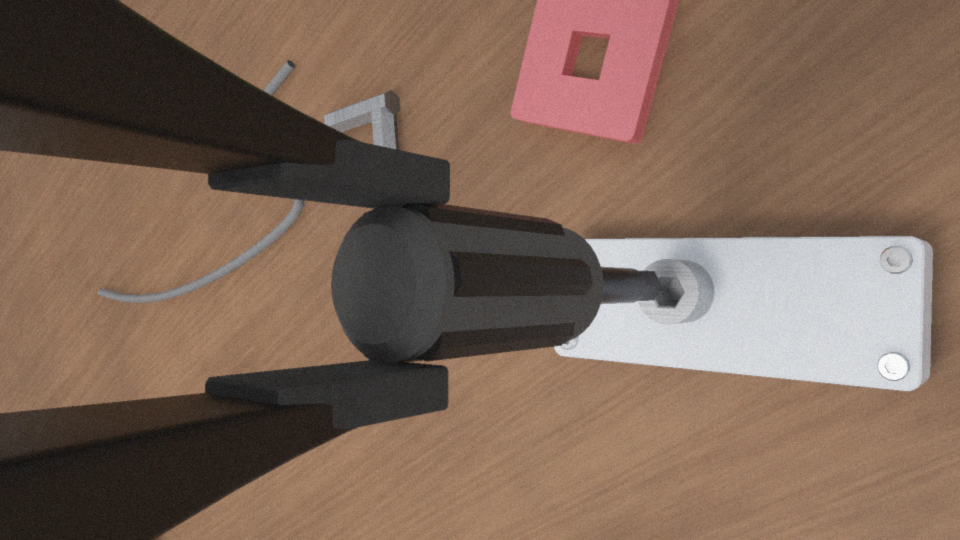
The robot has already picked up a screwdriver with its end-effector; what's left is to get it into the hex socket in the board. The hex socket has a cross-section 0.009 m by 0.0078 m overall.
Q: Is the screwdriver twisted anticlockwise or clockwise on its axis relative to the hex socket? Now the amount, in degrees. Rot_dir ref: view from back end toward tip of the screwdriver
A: anticlockwise, 1°
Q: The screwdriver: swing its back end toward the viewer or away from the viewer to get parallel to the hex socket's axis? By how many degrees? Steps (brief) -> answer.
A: Tip at [647, 285]
50 mm back along its center line: [541, 285]
If it were straight, that would be at [541, 285]
The difference has a component of 0.0 px toward the viewer
At about 4.16 px/mm, that's 0.0 / 4.16 = 0.0 mm
Its back end leans asin(0.0 / 50) = 0° that way
Answer: 0°
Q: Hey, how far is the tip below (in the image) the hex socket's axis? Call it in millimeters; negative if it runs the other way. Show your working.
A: Tip at [647, 285], hex socket at [666, 291]
Gap along the axis ≈ 6.0 mm
Pushed straight in, it lands at [657, 285]
Its miss has a component of 5.9 px toward the top of the picture
Scale that way ≈ 3.82 px/mm
Offset = 5.9 / 3.82 = 1.5 mm
Answer: -1.5
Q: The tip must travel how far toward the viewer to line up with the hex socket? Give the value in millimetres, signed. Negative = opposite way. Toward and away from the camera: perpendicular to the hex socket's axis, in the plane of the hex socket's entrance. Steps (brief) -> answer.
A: Tip at [647, 285], hex socket at [666, 291]
Gap along the axis ≈ 6.0 mm
Pushed straight in, it lands at [657, 285]
Its miss has a component of 9.3 px away from the viewer
Scale that way ≈ 3.6 px/mm
Offset = 9.3 / 3.6 = 2.6 mm
Answer: 2.6
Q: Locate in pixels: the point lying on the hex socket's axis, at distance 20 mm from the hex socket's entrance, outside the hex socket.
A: [632, 291]
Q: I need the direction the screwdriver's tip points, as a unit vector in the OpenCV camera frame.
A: [0.61, 0.02, 0.79]
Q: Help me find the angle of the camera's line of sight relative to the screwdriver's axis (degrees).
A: 25°
